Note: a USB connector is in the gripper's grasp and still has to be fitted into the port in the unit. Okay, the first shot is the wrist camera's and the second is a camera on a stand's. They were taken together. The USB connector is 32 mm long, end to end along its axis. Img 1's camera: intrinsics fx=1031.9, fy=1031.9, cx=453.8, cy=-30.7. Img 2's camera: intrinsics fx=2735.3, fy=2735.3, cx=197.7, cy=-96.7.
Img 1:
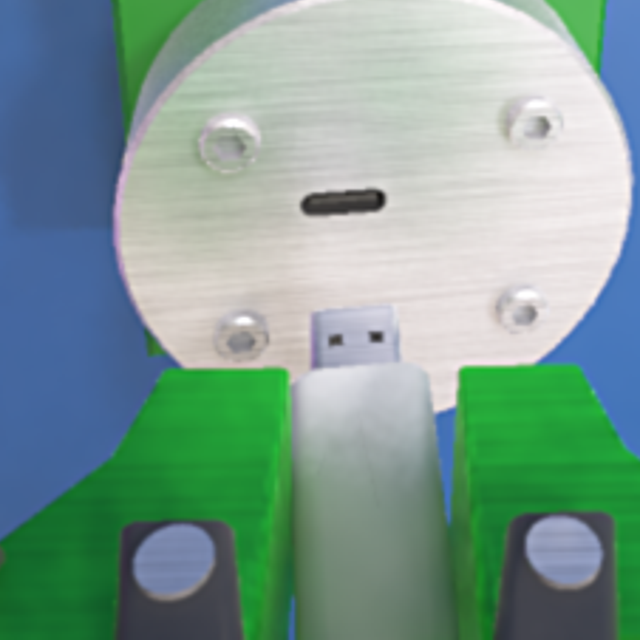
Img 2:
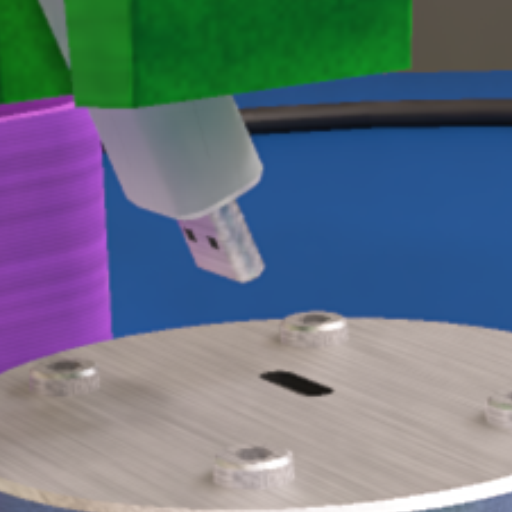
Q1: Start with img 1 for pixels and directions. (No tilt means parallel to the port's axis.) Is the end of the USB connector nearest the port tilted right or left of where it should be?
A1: right
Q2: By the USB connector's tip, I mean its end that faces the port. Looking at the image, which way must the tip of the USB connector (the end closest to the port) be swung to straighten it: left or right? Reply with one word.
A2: left
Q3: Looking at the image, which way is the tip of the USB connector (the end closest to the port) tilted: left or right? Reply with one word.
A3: right
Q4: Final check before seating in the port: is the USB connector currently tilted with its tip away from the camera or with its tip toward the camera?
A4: It is tilted with its tip 22° toward the camera.
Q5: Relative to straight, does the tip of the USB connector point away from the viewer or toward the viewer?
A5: toward
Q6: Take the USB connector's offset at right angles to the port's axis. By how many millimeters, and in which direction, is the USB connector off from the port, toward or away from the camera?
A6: 5.2 mm away from the camera
